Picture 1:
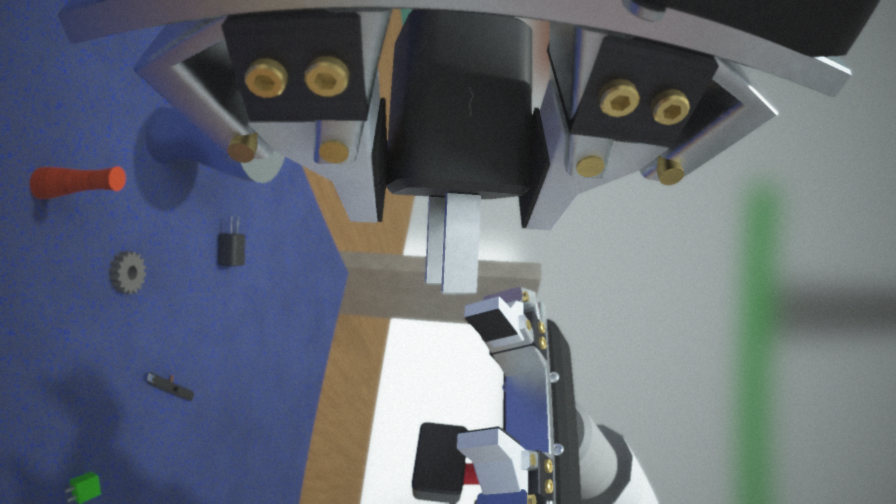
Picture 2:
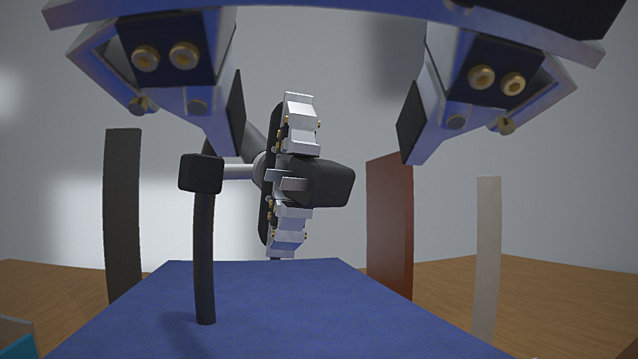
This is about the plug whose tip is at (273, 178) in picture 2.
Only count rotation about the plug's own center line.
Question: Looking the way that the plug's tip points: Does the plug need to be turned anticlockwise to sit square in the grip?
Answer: No
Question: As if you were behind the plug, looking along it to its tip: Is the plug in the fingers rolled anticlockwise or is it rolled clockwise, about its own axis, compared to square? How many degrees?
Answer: Anticlockwise, 13°
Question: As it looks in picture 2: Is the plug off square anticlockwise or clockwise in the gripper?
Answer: Clockwise
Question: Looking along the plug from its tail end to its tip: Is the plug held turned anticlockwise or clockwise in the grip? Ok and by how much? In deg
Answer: Anticlockwise, 13°
